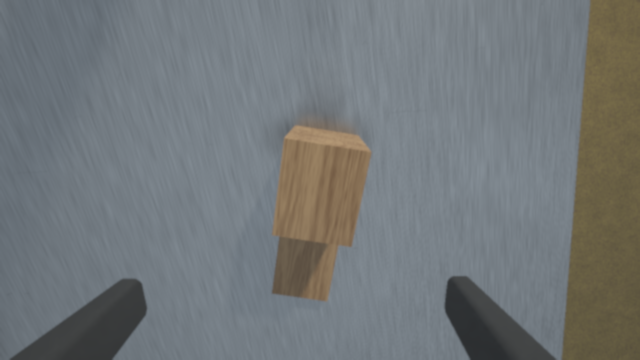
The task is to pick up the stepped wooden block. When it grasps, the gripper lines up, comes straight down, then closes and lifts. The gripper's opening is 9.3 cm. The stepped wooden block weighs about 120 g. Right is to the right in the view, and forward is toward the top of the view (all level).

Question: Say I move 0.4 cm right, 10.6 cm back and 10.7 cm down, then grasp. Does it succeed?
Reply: No

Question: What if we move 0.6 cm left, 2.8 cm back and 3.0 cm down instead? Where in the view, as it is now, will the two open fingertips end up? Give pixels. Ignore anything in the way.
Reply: [181, 305] and [396, 303]
